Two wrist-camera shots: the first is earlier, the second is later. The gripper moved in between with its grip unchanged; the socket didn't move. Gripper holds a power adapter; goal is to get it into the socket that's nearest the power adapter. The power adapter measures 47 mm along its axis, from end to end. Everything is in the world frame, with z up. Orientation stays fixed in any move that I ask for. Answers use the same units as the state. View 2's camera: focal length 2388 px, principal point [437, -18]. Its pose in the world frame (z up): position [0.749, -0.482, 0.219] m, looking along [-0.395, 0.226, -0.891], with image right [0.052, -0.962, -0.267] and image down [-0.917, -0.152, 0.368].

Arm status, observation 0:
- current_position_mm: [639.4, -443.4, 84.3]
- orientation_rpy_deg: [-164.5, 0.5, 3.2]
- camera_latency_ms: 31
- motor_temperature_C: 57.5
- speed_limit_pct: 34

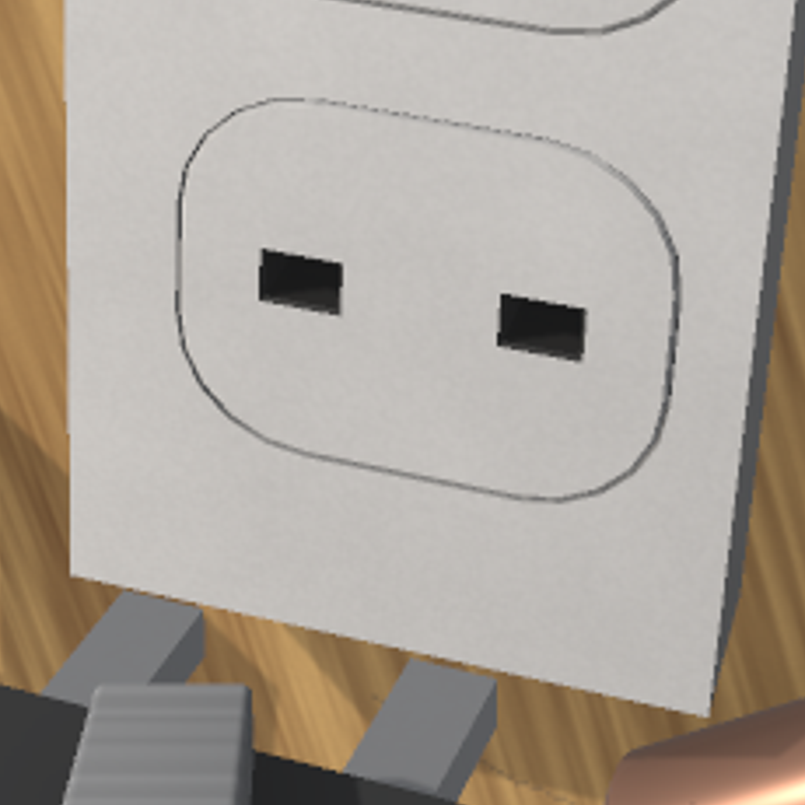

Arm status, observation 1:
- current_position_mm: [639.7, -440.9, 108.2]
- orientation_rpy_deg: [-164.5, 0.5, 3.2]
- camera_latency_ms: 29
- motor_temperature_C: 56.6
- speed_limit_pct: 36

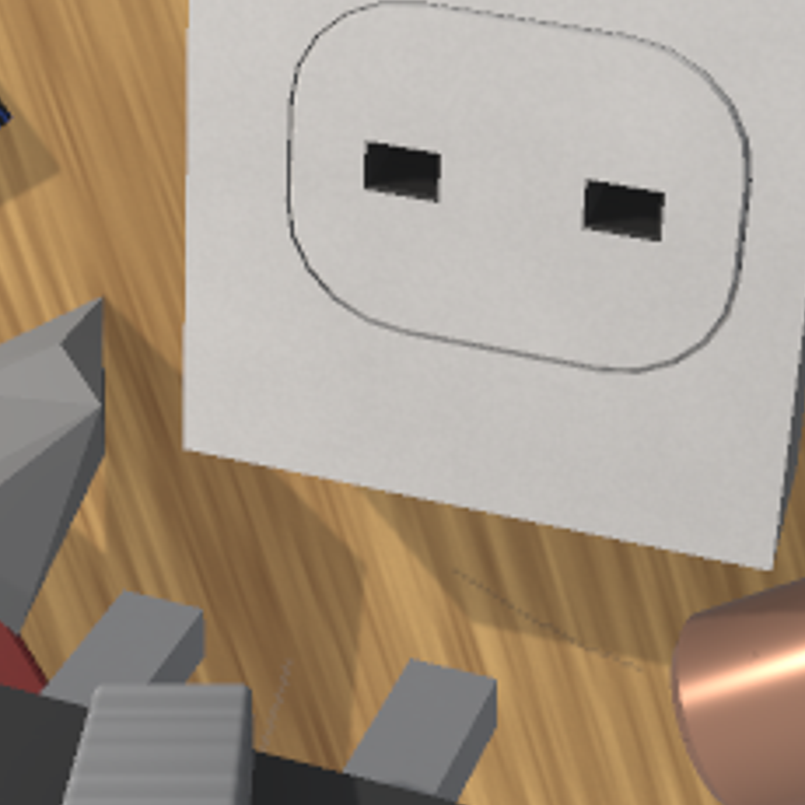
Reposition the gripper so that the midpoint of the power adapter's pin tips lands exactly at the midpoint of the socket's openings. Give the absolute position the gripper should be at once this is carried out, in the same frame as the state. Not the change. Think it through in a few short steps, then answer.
Now at [639.7, -440.9, 108.2]
Move by [0.9, 2.6, -70.0]
x: 639.7 + 0.9 = 640.6
y: -440.9 + 2.6 = -438.3
z: 108.2 - 70.0 = 38.2
Final answer: [640.6, -438.3, 38.2]

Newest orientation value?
[-164.5, 0.5, 3.2]

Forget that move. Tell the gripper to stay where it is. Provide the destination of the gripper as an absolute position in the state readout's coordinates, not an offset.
[639.7, -440.9, 108.2]
